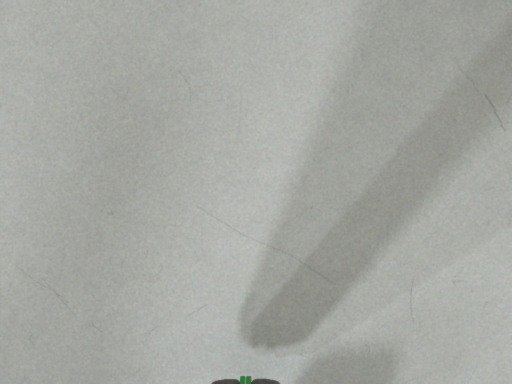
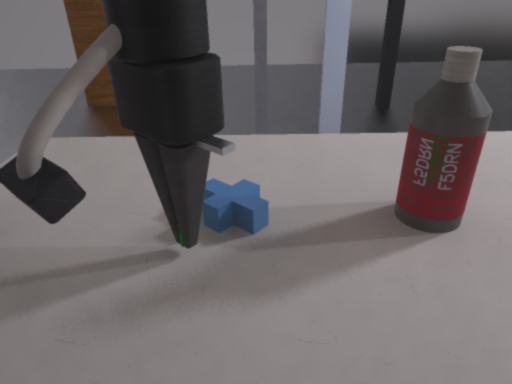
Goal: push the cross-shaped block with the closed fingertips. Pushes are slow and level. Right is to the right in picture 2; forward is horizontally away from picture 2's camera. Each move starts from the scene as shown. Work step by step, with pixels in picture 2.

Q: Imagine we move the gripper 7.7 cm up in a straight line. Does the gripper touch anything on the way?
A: Path of the gripper's tip: [186, 243] to [177, 171]
Height above the table: 0.8 cm to 8.6 cm
Nothing is in the way.
Answer: No

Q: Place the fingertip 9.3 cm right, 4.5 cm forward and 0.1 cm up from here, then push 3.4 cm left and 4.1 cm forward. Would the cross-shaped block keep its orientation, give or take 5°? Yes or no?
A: Center of mass: [232, 204]
Path: [281, 215] to [250, 196]
Looking along the push, its line passes 3.1 cm right of the center of mass.
Pushing on the right turns it counterclockwise.
Answer: No

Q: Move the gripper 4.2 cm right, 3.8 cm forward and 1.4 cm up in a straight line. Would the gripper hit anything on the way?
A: Path of the gripper's tip: [186, 243] to [231, 209]
Height above the table: 0.8 cm to 2.2 cm
After 3.4 cm, a finger hits the cross-shaped block at [216, 208].
Answer: Yes.

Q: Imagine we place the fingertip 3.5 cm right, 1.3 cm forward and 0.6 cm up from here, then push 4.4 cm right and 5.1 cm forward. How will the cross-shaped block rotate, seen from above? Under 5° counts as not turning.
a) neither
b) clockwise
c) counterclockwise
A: Center of mass: [232, 204]
Path: [223, 229] to [266, 202]
Looking along the push, its line passes 2.6 cm right of the center of mass.
Pushing on the right turns it counterclockwise.
Answer: c

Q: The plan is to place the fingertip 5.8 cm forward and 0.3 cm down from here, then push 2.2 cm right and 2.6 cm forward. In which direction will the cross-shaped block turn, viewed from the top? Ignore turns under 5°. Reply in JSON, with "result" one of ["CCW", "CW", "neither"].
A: Center of mass: [232, 204]
Path: [195, 213] to [217, 201]
Looking along the push, its line passes 3.0 cm left of the center of mass.
Pushing on the left turns it clockwise.
Answer: {"result": "CW"}
